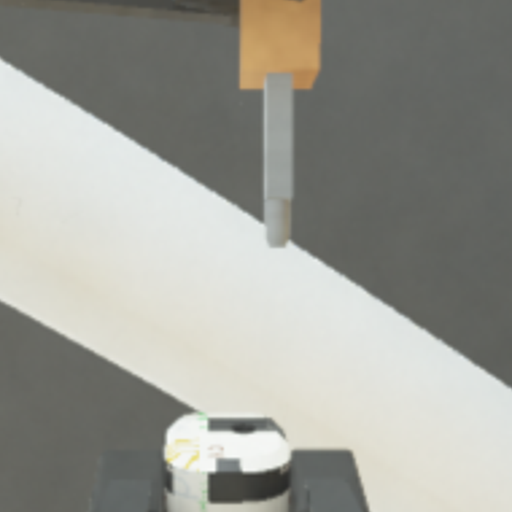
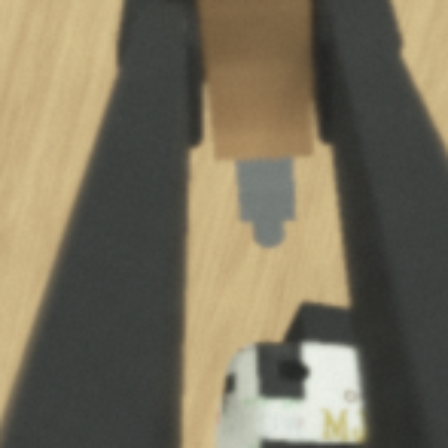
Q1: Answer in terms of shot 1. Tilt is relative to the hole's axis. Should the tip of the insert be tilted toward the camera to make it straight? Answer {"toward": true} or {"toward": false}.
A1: {"toward": false}
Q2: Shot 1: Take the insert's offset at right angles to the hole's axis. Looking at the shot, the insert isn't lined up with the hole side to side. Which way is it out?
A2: Right
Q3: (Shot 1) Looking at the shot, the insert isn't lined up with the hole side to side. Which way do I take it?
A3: Left
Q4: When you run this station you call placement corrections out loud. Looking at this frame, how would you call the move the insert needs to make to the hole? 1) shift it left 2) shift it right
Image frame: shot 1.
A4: 1
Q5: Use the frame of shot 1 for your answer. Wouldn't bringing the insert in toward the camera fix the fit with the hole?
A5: Yes
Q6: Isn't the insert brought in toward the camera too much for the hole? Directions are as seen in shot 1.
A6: No
